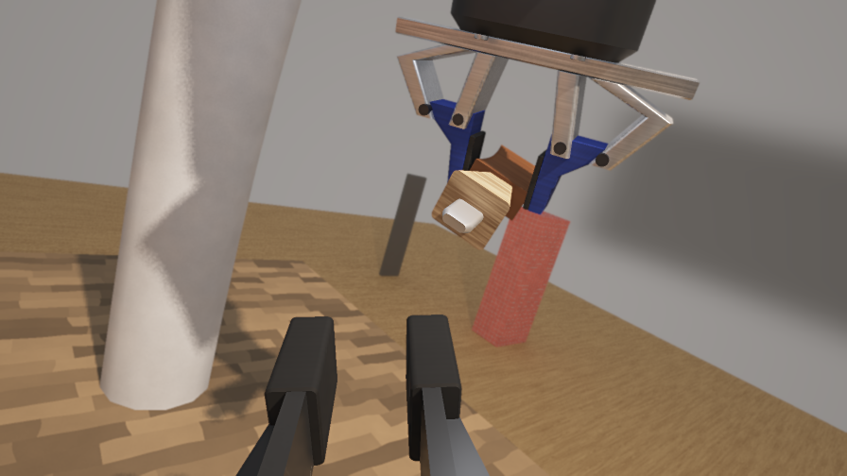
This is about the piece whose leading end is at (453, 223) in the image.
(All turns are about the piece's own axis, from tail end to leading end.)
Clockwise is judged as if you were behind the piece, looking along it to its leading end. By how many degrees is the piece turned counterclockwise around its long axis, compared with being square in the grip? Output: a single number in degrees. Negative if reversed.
+16
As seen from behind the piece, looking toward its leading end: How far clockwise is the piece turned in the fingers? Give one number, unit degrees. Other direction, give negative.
-16
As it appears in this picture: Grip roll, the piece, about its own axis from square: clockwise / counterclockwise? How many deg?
Clockwise, 16°
